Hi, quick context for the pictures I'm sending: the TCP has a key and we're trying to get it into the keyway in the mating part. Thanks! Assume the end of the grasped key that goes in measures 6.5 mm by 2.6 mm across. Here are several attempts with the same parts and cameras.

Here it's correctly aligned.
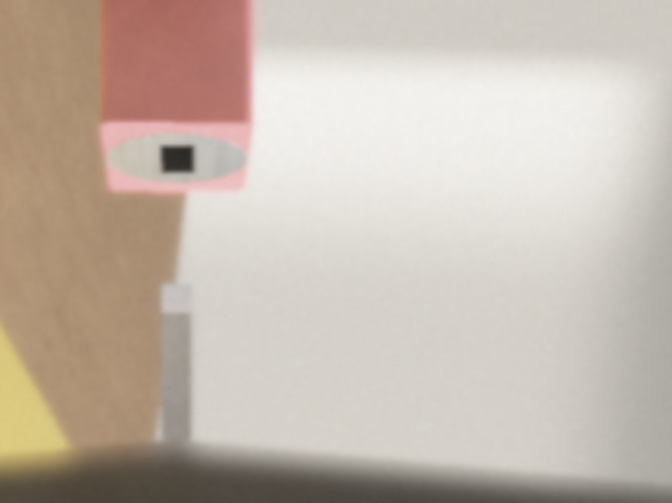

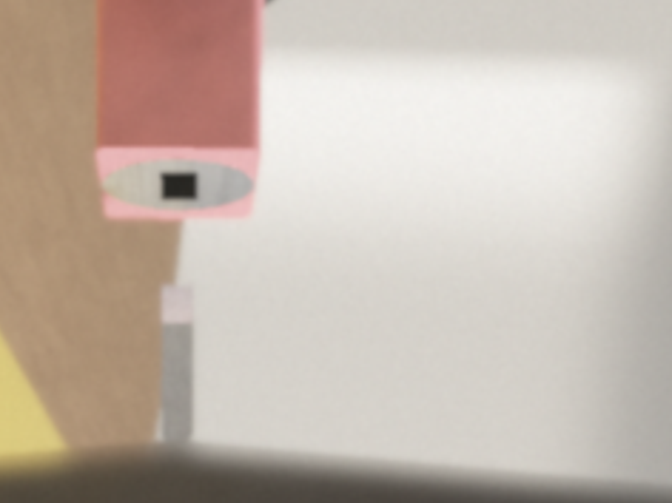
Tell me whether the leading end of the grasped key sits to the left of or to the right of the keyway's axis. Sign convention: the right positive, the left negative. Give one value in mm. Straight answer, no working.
0
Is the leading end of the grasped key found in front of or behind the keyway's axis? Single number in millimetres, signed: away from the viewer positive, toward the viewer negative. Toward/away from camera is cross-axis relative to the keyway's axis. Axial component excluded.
+2
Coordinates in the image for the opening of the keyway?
[179, 185]

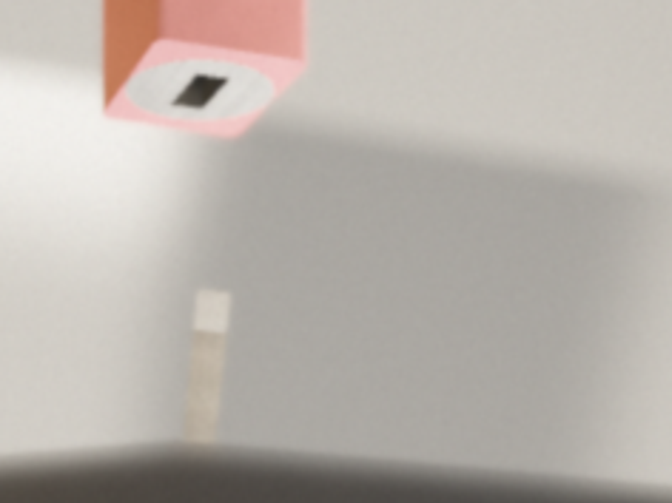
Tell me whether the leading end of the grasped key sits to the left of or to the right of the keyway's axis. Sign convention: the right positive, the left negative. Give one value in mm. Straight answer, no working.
+1
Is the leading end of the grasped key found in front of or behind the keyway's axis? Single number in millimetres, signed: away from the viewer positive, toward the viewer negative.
-3
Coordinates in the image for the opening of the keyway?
[199, 91]

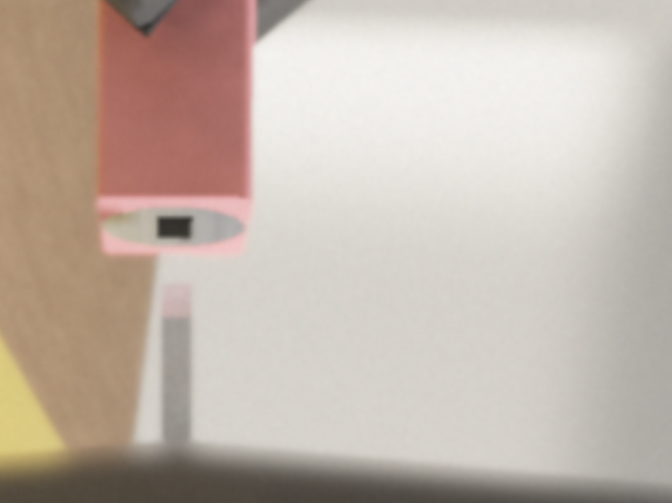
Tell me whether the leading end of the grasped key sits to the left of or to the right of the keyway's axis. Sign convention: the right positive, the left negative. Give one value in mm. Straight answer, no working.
0
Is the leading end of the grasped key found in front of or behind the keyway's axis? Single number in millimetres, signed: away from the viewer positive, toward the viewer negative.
-3
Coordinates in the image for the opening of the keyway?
[174, 227]

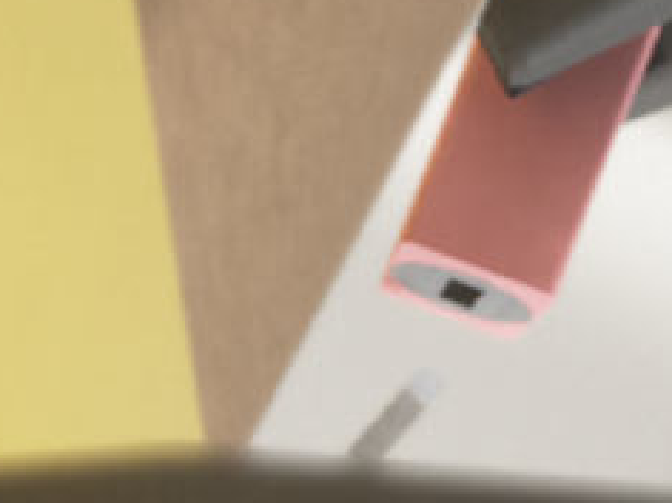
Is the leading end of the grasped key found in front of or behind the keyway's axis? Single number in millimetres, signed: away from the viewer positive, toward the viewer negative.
+5
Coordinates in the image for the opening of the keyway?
[461, 293]

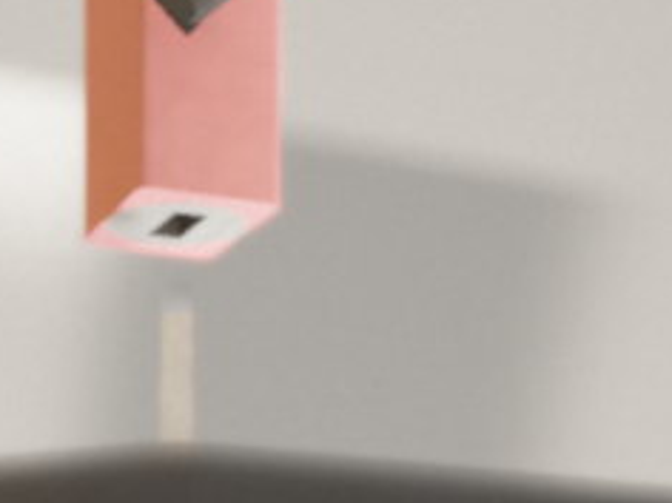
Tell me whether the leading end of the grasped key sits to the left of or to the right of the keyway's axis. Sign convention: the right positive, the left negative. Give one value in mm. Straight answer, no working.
0
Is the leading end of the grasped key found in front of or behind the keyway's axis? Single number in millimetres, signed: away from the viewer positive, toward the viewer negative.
0
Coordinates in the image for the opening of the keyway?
[177, 225]

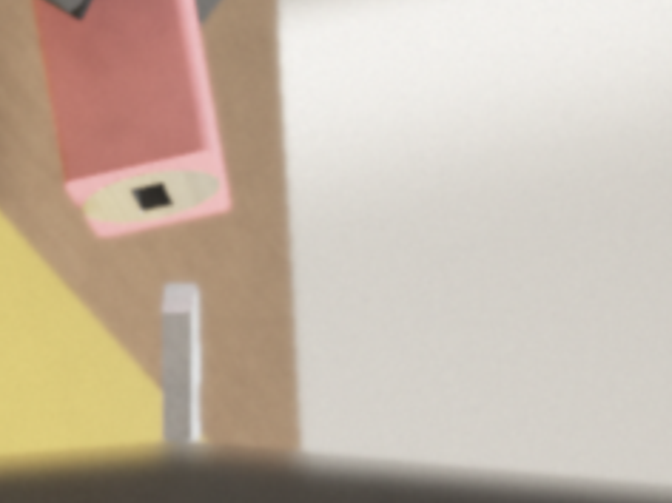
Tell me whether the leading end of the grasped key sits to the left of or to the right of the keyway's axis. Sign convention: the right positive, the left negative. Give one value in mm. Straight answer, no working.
+1
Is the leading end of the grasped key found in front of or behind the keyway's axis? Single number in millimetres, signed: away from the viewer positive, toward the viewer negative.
-1
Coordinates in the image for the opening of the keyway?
[152, 196]

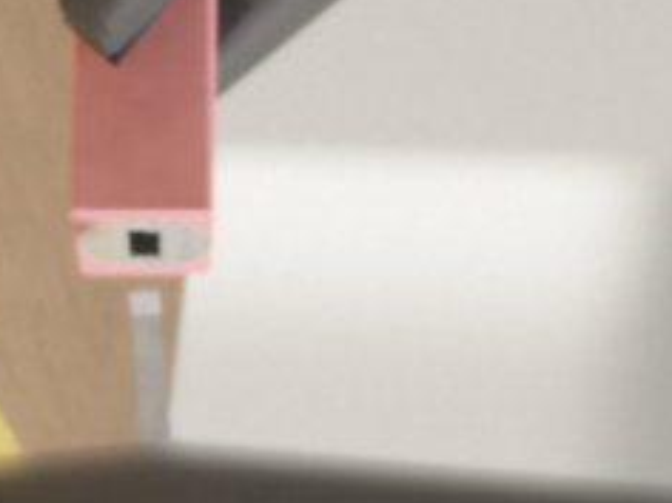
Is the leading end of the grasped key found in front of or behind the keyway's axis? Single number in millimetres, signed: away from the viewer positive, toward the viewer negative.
-3
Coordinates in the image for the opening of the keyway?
[144, 244]
